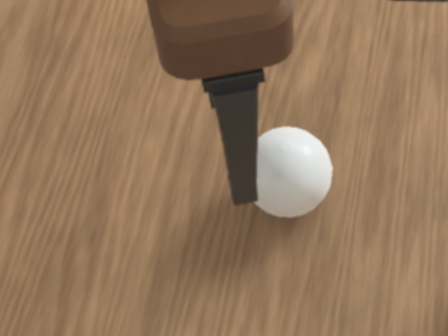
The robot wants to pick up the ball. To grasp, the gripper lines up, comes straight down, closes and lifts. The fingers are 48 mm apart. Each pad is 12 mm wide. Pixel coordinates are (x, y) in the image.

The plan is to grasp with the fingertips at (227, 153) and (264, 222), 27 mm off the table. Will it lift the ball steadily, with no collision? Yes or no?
No
